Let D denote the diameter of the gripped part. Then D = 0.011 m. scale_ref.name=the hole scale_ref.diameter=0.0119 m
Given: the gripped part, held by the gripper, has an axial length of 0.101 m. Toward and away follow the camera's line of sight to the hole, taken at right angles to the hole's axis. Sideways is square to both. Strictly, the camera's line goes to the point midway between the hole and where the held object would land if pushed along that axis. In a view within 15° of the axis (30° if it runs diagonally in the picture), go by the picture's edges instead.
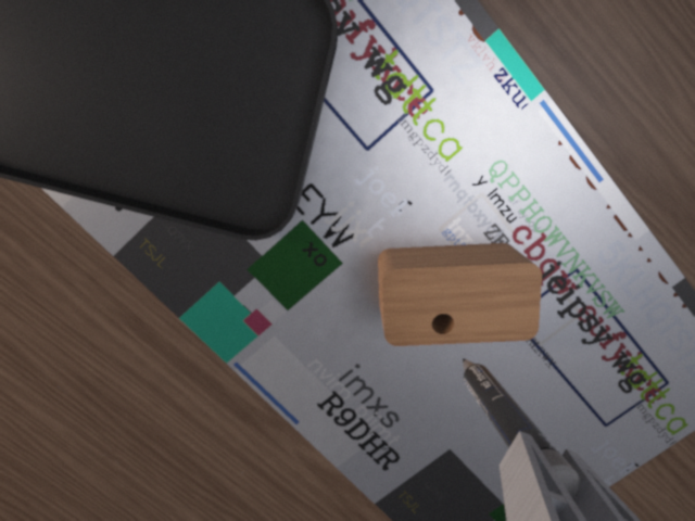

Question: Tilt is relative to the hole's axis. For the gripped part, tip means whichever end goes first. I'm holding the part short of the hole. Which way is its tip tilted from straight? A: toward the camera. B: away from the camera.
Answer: B
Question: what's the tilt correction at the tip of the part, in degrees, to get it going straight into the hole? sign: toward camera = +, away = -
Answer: +7°
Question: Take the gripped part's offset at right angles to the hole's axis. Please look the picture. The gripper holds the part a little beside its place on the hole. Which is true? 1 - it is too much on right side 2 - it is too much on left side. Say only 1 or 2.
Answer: 1
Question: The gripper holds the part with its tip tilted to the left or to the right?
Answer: The tip is tilted to the left.
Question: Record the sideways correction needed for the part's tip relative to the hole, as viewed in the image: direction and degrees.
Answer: Right, 5°
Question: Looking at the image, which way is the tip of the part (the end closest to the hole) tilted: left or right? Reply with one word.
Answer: left
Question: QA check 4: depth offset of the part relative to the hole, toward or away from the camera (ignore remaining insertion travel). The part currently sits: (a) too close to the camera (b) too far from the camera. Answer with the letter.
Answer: b
